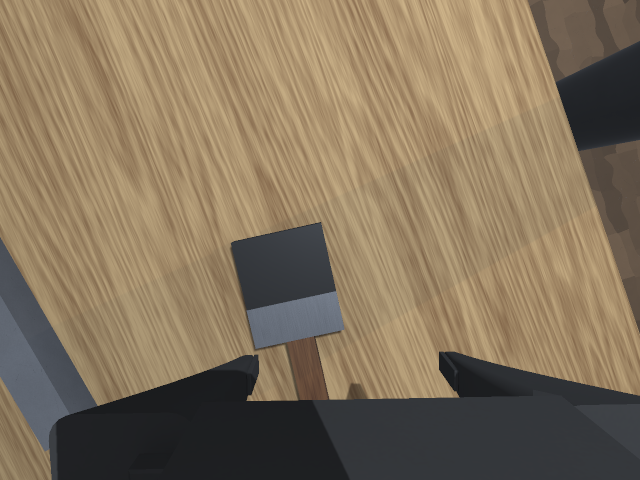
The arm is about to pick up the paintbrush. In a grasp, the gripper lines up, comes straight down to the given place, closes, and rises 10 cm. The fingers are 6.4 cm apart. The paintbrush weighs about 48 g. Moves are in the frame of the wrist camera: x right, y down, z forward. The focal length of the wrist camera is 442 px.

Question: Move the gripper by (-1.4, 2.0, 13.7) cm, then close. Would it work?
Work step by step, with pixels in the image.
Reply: Open fingertips: (267, 335) and (363, 333)
Their height above the table: 0.6 cm
Way in: a finger hits the paintbrush at (264, 343).
Answer: No.

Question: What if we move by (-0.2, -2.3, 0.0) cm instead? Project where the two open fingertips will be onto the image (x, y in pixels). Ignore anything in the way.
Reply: (254, 298) and (434, 295)
